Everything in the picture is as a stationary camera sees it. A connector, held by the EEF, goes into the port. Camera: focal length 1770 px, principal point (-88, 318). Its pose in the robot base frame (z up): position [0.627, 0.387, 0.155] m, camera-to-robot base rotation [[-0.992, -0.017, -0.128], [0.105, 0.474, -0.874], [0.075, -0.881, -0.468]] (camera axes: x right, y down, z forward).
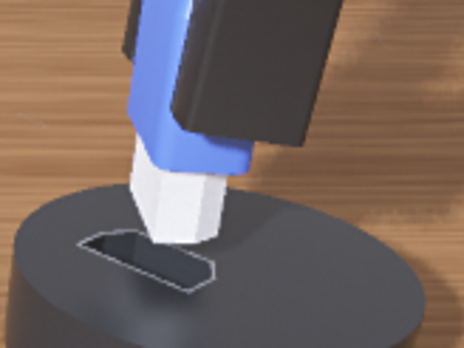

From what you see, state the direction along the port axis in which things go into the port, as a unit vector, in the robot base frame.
[0.00, 0.00, -1.00]
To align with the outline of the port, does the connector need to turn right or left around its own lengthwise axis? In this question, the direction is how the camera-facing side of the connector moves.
right
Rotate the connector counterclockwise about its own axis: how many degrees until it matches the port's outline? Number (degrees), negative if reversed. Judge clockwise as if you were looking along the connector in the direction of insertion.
44
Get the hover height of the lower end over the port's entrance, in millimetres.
7 mm
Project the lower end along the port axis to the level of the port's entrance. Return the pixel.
(168, 249)
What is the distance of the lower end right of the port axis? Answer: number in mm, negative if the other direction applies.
3
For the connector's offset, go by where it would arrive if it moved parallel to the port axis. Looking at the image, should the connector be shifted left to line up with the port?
Yes
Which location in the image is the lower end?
(174, 216)
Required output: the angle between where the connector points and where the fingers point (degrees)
8 degrees
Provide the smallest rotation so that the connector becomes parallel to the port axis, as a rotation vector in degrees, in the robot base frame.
[0, 0, 0]
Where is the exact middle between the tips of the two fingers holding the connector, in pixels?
(205, 94)
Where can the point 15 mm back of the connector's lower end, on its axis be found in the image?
(186, 140)
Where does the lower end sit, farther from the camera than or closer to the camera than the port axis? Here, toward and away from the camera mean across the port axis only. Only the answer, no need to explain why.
farther
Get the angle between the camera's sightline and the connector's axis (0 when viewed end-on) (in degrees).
66 degrees
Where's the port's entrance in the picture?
(153, 257)
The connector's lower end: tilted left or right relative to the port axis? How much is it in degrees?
0 degrees
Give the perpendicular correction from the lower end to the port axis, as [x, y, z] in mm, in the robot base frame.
[3.7, 3.4, 0.0]
